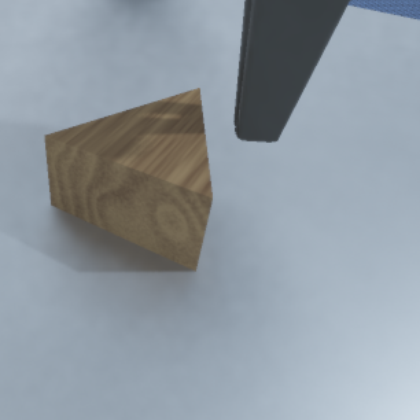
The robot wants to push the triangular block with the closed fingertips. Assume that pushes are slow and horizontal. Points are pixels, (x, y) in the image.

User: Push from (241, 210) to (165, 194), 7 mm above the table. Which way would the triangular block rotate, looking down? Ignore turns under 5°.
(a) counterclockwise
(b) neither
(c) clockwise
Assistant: b
